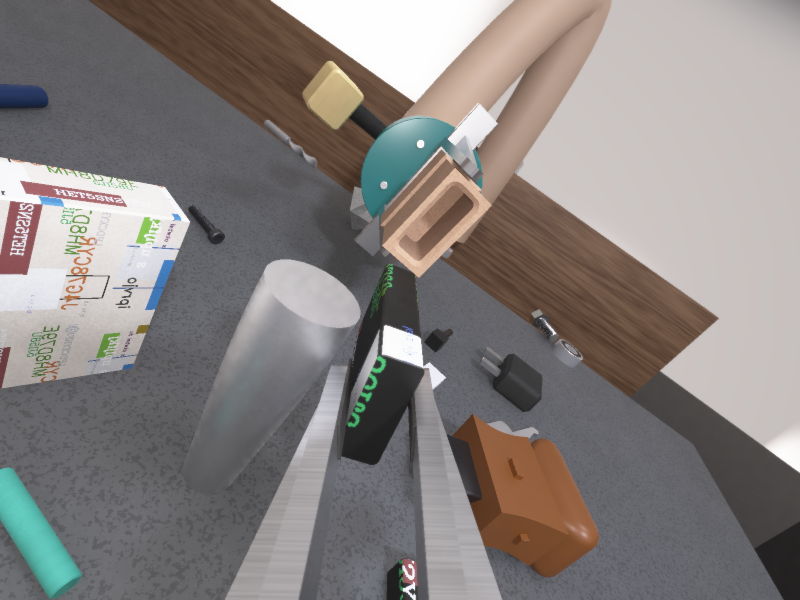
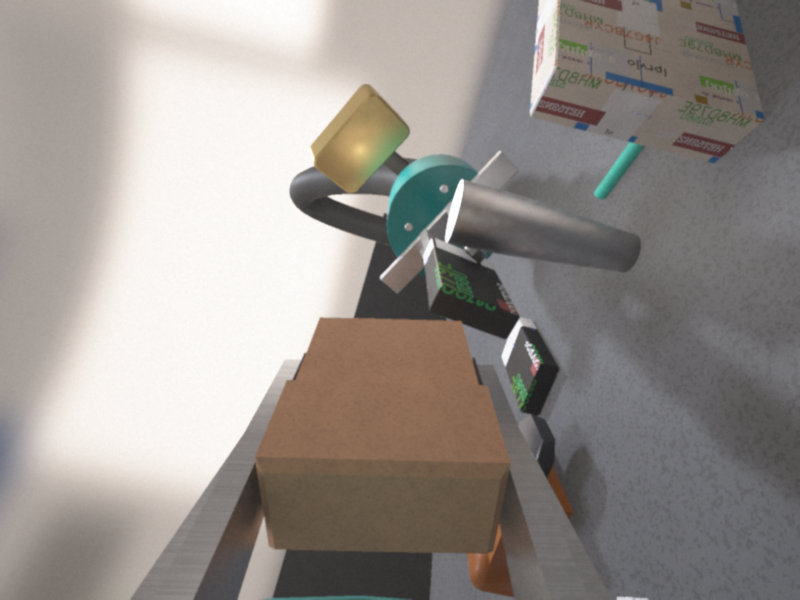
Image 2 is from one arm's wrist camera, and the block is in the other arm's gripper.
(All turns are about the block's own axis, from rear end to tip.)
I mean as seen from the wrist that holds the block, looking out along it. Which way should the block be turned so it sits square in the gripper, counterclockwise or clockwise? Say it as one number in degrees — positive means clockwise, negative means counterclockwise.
-19.7
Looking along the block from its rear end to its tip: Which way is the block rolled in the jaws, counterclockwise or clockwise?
clockwise
